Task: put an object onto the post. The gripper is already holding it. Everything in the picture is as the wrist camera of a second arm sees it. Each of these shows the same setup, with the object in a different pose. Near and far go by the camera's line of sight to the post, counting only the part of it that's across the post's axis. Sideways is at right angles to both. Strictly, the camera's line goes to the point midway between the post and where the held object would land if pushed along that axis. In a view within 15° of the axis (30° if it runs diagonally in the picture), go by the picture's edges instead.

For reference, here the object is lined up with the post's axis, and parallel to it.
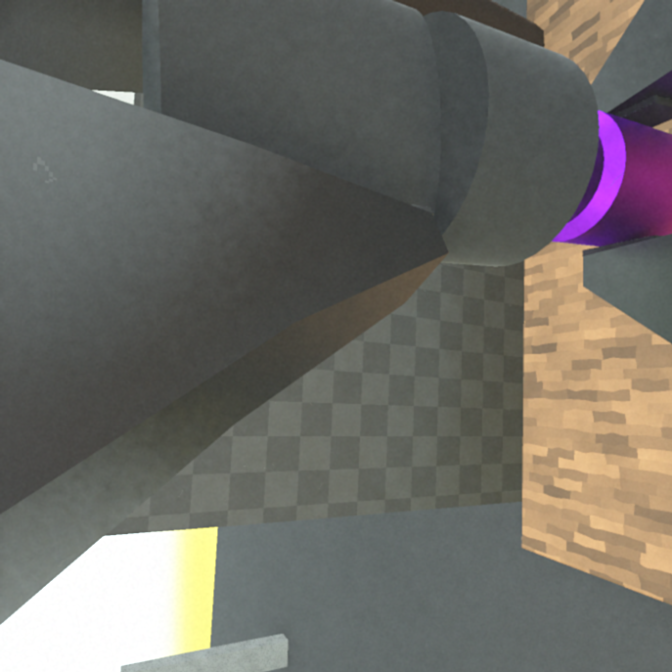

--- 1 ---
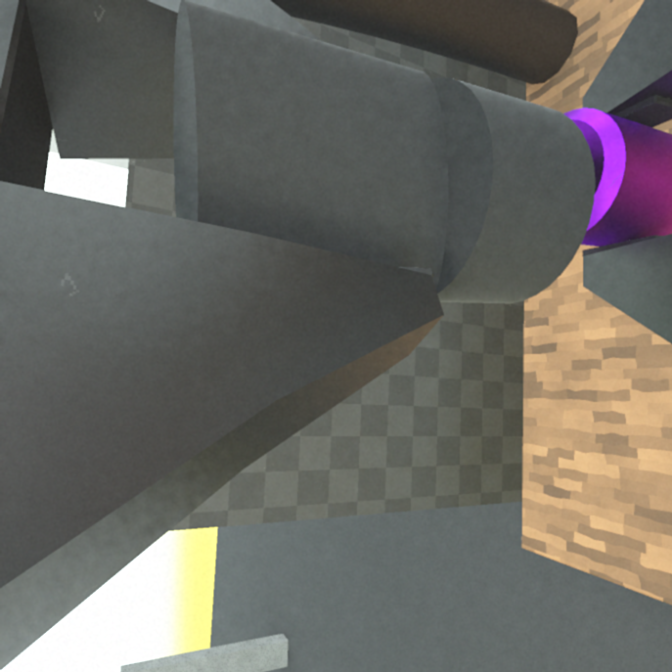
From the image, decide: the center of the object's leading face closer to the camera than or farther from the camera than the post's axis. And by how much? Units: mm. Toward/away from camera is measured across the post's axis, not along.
Farther, 1 mm

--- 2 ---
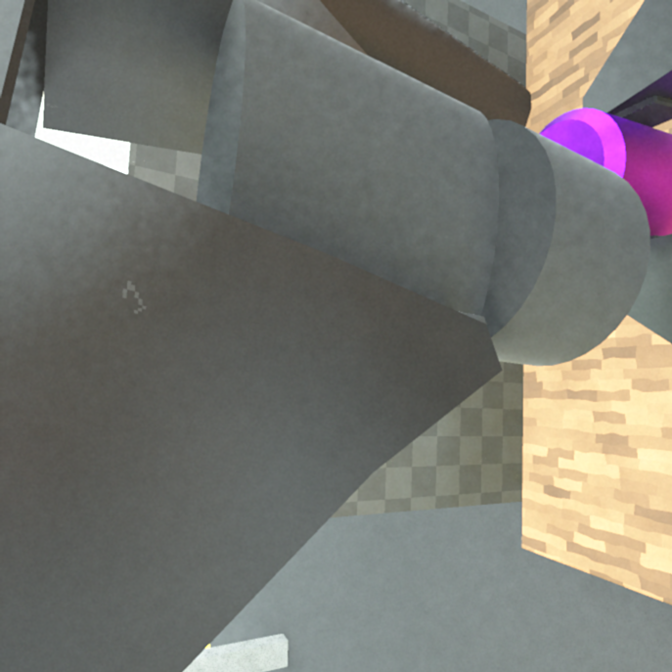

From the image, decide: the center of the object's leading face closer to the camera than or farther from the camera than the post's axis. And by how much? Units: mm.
Closer, 8 mm

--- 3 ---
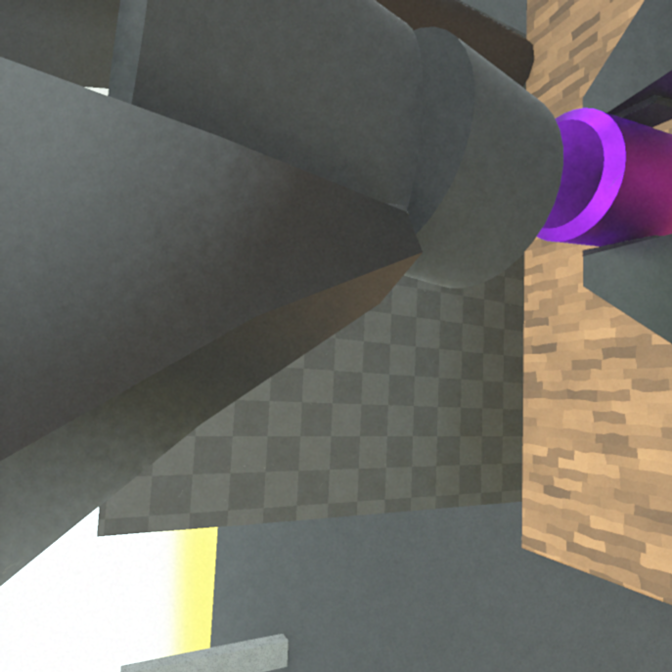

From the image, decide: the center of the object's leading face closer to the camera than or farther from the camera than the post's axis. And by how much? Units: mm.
Farther, 3 mm

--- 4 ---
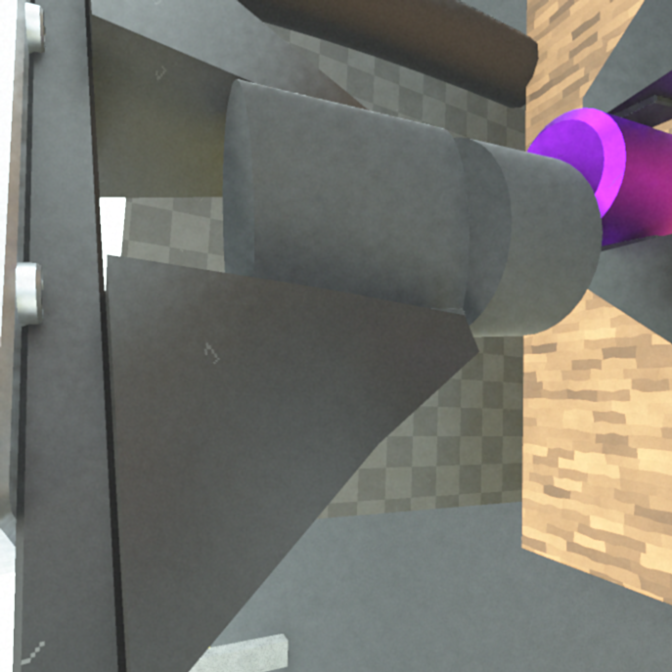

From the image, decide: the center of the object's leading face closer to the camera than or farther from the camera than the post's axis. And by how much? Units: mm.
Farther, 3 mm

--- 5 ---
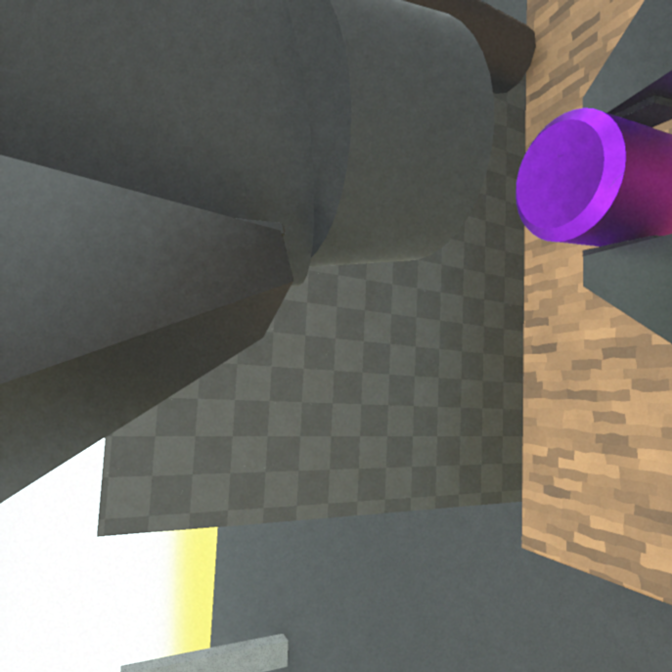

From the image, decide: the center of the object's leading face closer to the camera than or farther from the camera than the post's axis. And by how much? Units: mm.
0 mm

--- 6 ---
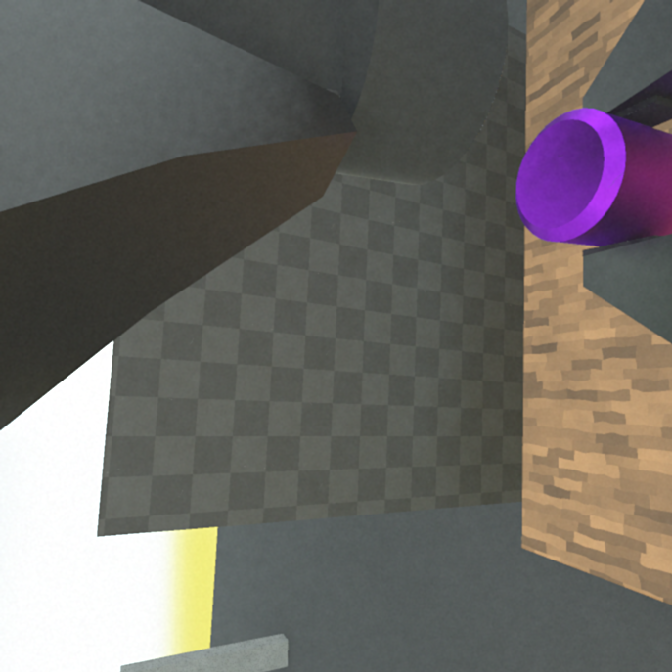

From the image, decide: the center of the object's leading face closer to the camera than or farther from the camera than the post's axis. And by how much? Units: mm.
Farther, 10 mm

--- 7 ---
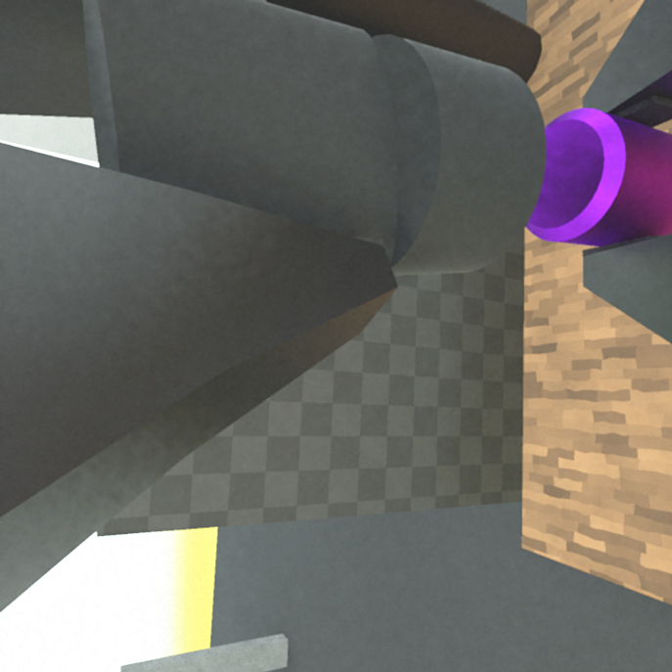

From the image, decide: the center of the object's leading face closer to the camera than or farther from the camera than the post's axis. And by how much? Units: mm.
Farther, 4 mm
